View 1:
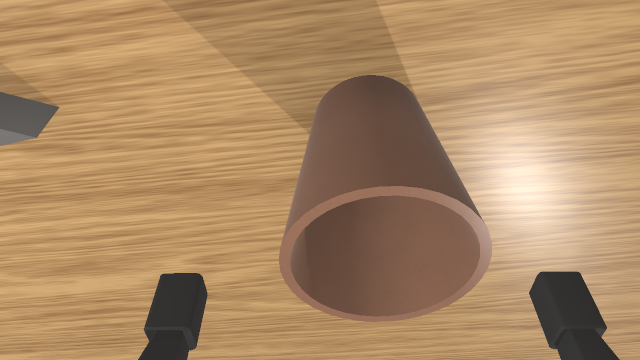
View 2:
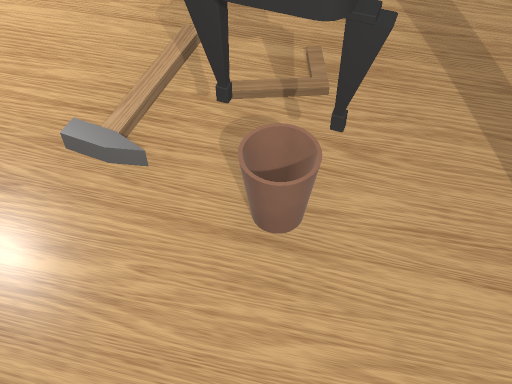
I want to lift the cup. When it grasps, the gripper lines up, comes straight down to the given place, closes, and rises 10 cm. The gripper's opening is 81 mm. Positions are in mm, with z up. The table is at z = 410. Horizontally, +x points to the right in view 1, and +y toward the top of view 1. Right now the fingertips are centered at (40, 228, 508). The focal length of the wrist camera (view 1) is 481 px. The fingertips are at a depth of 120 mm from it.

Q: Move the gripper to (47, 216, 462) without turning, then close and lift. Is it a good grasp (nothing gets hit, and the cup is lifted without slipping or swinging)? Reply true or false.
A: true
